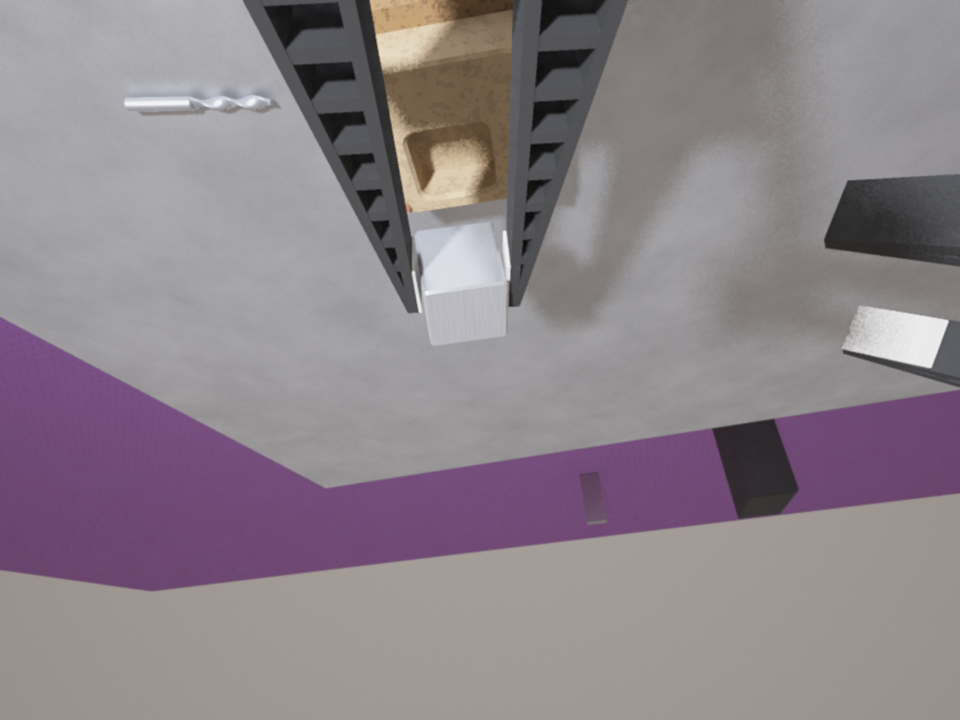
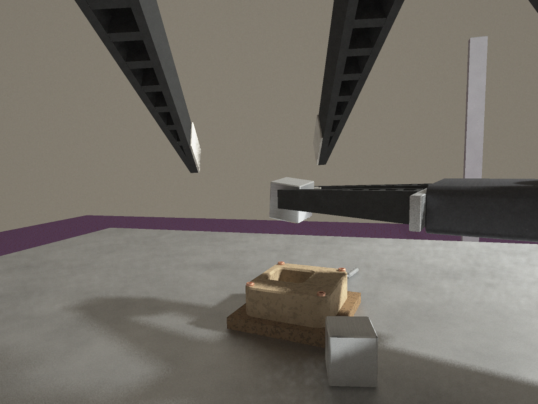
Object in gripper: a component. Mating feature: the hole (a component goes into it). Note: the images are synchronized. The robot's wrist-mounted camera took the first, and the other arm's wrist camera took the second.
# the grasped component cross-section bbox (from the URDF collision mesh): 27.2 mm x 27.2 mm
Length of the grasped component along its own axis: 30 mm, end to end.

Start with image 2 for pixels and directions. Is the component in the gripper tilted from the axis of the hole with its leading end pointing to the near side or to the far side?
Far side

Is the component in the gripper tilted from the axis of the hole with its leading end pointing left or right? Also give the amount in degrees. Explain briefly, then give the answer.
Leading end at (290, 217)
30 mm back along its center line: (292, 181)
If it were straight, that would be at (290, 180)
The difference has a component of 2.3 px right
At about 1.23 px/mm, that's 2.3 / 1.23 = 1.9 mm
Its back end leans asin(1.9 / 30) = 4° that way, so its leading end points left
=> 4 deg left

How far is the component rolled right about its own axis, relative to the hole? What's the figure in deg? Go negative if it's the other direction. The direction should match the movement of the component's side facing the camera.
-7
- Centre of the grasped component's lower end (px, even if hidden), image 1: (456, 254)
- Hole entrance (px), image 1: (453, 164)
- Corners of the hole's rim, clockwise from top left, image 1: (403, 136), (488, 122), (498, 188), (423, 199)
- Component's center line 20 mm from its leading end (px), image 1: (463, 294)
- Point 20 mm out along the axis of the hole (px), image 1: (455, 199)
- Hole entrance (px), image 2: (289, 274)
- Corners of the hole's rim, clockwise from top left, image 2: (263, 278), (279, 267), (314, 271), (301, 282)
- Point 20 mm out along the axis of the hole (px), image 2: (289, 251)
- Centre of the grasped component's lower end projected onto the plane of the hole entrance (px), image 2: (291, 274)
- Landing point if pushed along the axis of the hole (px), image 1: (451, 161)

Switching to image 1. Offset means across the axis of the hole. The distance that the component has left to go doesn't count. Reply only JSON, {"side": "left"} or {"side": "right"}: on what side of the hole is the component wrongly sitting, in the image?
{"side": "left"}

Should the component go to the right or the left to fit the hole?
It should go to the right.
